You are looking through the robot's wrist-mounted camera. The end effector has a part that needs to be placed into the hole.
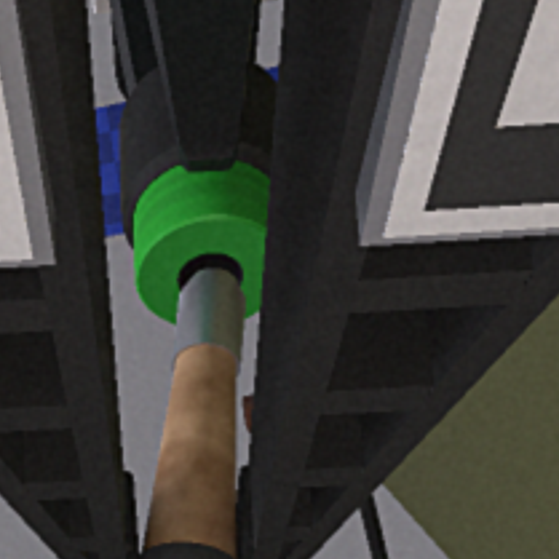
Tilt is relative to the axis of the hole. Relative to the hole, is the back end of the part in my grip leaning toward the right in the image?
No
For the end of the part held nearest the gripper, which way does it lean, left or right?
left
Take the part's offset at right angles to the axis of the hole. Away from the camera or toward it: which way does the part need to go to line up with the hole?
away
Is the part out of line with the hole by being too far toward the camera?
Yes
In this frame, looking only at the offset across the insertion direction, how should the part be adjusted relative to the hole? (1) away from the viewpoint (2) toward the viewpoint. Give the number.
1
